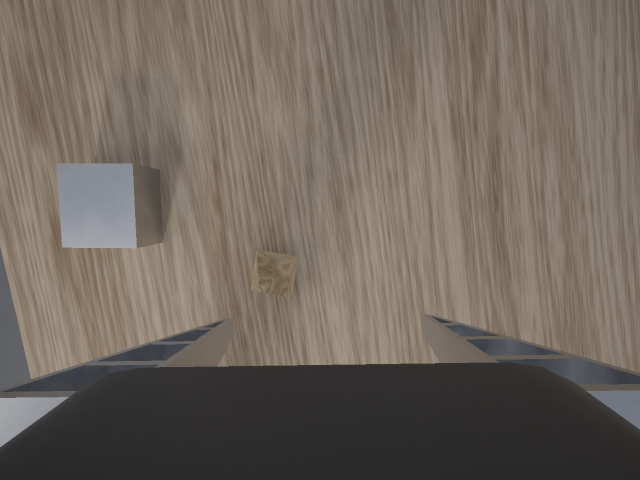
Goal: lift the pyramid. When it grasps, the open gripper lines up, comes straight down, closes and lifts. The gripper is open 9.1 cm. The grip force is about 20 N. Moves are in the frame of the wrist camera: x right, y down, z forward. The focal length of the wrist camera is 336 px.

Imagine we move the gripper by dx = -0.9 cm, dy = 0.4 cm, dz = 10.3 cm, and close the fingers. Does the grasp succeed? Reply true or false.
false
